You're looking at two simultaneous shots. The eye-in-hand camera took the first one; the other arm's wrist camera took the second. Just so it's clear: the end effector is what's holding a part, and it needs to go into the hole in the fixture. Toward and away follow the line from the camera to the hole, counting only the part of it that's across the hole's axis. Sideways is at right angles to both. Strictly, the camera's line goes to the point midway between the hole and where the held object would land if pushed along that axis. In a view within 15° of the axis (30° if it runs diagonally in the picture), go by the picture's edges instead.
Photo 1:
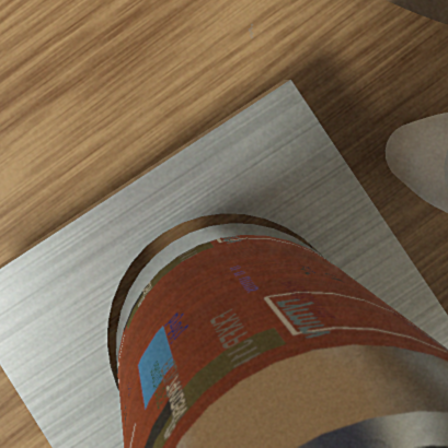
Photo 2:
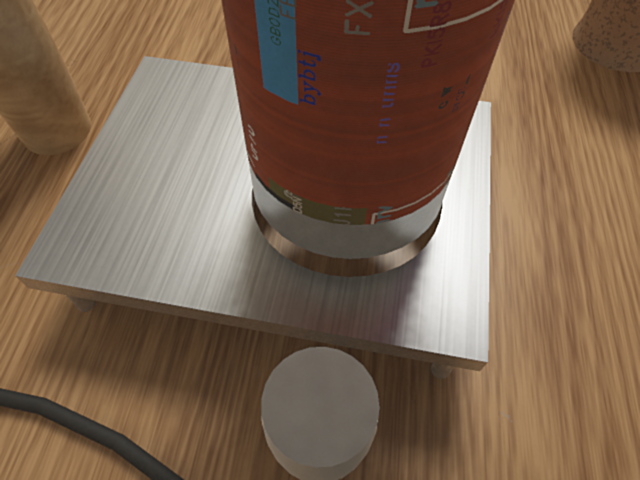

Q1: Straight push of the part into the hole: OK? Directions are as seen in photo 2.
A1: Yes. It's lined up and straight, so push it straight in.
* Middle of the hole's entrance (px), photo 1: (230, 338)
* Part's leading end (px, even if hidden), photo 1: (237, 344)
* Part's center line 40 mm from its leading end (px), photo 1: (280, 421)
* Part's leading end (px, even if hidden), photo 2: (347, 181)
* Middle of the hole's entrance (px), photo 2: (347, 192)
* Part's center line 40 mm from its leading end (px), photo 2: (359, 48)
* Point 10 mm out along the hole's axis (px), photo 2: (349, 168)
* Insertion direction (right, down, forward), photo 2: [-0.01, 0.54, 0.84]
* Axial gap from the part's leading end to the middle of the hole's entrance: 5.5 mm
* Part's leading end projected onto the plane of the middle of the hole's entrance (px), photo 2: (346, 194)
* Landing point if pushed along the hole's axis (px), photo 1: (233, 336)
